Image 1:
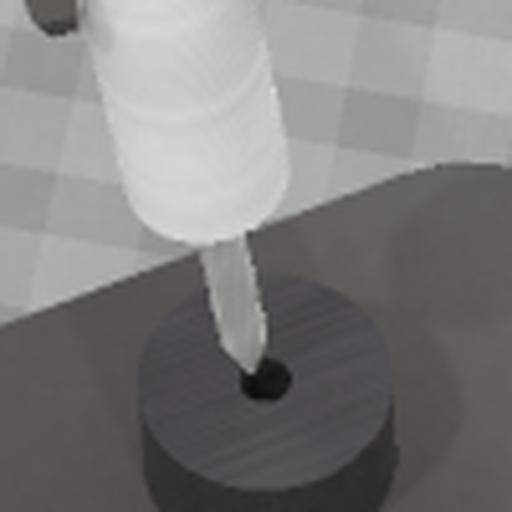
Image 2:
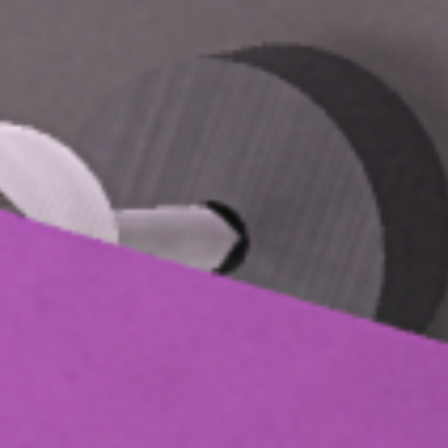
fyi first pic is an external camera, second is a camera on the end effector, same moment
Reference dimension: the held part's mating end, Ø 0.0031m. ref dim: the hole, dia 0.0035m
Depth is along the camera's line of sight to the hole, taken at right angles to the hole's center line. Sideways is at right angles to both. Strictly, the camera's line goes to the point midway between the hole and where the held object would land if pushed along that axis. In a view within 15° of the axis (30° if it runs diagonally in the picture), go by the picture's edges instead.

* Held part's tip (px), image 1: [251, 371]
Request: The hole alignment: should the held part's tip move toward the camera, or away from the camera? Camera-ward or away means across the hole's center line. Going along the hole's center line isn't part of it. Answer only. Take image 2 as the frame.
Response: Away
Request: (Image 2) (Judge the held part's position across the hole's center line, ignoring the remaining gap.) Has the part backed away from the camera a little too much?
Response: No
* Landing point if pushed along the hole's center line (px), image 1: [251, 372]
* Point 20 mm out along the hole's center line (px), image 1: [256, 211]
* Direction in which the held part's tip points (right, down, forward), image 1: [0.15, 0.57, 0.81]
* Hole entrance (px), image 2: [215, 238]
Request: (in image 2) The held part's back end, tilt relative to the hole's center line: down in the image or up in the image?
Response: Up
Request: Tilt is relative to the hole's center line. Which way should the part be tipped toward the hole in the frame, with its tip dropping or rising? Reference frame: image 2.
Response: rising
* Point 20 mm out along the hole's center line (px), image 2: [22, 296]
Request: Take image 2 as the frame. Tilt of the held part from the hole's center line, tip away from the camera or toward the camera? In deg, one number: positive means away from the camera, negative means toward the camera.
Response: +3
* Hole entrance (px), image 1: [265, 380]
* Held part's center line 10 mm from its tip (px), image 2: [150, 243]
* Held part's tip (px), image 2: [234, 236]
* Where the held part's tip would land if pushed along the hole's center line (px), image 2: [235, 236]
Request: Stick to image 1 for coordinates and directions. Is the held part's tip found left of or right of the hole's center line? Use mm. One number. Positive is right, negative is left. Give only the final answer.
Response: -1
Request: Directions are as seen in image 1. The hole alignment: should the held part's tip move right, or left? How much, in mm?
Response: 1 mm right
